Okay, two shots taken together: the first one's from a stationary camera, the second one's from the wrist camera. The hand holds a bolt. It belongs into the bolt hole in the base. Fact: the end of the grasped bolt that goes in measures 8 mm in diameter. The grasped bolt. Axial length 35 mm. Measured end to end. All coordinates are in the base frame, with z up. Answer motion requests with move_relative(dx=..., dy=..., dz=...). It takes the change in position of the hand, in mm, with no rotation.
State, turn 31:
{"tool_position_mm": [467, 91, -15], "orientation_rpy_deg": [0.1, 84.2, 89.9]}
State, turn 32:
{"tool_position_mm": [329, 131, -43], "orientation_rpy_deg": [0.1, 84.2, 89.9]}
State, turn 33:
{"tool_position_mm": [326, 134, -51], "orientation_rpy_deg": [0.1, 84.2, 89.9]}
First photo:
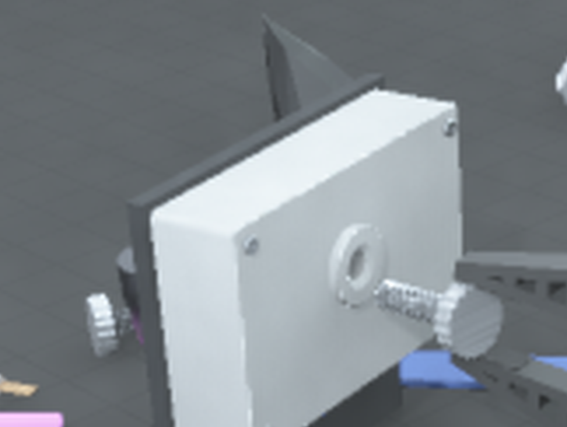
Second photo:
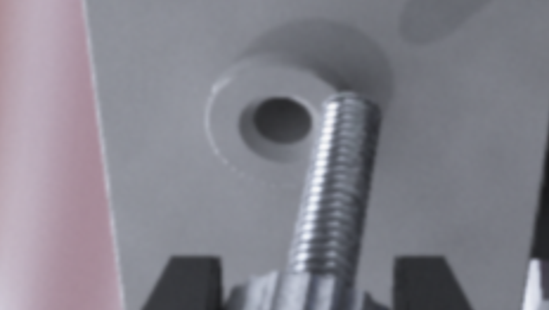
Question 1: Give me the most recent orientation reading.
[0.1, 84.2, 89.9]
